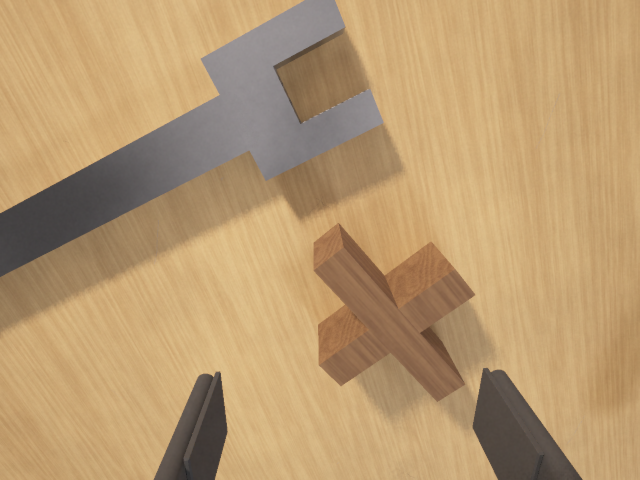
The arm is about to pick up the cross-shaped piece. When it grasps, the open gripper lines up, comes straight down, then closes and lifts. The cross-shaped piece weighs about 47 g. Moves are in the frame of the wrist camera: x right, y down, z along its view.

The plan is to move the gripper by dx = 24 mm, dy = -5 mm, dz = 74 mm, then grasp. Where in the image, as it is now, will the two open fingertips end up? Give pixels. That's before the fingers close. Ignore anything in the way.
(311, 324) and (461, 322)

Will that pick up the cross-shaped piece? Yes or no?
Yes
